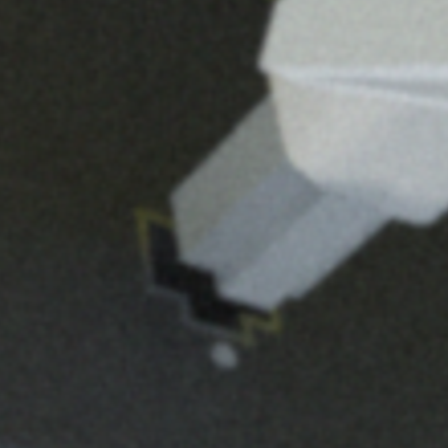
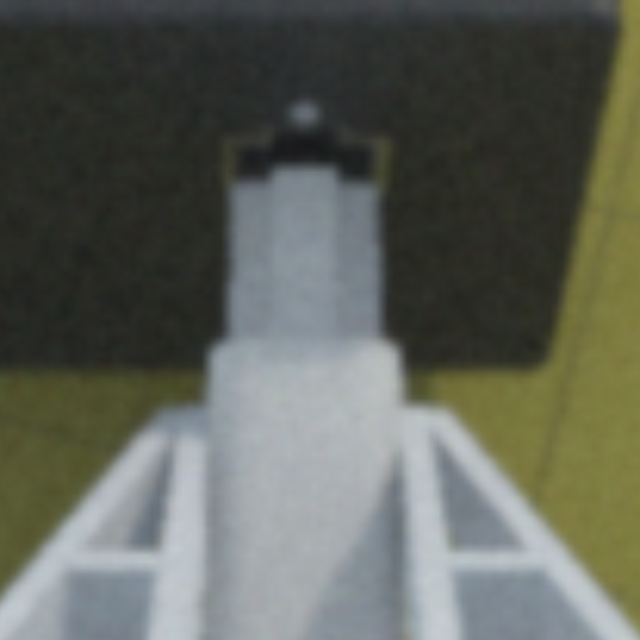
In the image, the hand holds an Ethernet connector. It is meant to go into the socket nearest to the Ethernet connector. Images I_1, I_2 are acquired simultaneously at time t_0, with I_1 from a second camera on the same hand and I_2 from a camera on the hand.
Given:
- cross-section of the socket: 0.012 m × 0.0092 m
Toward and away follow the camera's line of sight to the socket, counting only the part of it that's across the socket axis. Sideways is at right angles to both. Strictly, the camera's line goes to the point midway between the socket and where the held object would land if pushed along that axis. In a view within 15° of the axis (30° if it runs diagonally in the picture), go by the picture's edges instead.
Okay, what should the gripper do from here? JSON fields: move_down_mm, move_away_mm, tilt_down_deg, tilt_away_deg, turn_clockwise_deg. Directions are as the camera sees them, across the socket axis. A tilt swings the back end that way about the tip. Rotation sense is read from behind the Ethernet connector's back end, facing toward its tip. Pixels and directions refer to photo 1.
{"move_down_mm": -0.1, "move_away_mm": 0.0, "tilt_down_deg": 0, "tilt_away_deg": 0, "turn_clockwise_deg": 0}
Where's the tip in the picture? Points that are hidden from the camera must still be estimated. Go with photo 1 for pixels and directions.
(233, 248)
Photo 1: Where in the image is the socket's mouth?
(208, 270)
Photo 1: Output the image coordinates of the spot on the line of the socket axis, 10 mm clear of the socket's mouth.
(280, 203)
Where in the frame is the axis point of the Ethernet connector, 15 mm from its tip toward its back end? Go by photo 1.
(347, 140)
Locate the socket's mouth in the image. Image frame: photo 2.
(305, 163)
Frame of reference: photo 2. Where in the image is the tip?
(304, 201)
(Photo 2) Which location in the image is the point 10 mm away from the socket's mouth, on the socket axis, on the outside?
(305, 272)
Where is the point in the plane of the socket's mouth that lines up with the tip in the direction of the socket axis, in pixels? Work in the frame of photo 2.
(304, 163)
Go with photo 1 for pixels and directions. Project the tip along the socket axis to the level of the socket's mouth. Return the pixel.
(208, 271)
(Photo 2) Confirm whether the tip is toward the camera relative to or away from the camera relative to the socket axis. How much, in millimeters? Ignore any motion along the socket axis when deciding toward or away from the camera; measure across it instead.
Toward, 0.1 mm
